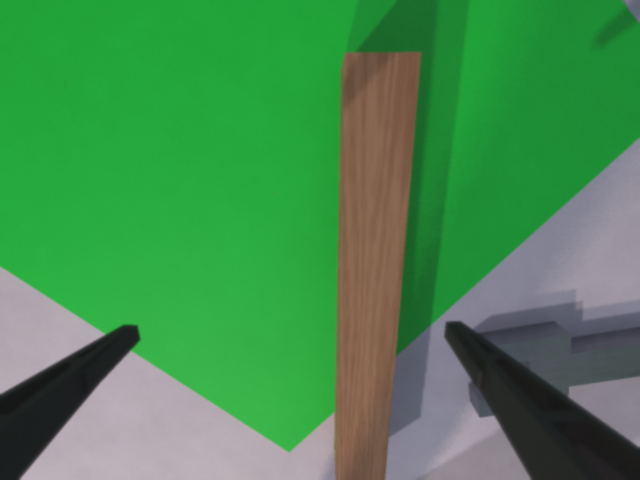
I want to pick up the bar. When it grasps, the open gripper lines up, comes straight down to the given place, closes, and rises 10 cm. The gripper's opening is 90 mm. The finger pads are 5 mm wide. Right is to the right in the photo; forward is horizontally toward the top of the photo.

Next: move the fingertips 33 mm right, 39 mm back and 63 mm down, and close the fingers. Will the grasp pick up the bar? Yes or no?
No

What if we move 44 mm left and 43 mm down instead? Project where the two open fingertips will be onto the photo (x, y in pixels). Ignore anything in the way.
(94, 274) and (302, 271)

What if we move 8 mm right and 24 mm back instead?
(178, 397) and (461, 395)

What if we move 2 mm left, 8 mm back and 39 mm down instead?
(190, 296) and (402, 293)
